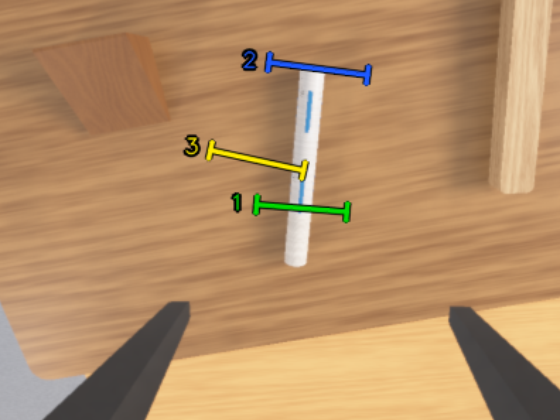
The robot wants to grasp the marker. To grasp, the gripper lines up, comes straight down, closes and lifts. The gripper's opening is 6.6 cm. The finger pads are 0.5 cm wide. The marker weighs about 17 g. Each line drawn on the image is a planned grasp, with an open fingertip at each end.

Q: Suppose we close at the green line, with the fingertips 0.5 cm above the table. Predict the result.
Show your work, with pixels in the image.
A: Open fingertips: (256, 204) and (346, 211)
Way in: clear.
The fingers overlap it by 1.1 cm from their tips.
Width at the pads: 1.5 cm
Once gripped, the pads press on it head-on.
Weight: about 17 g
Center of mass: (303, 171), 2.9 cm horizontally from the middle of where it's gripped
The pads can hold that.
Answer: It's held firmly, and lifts cleanly.
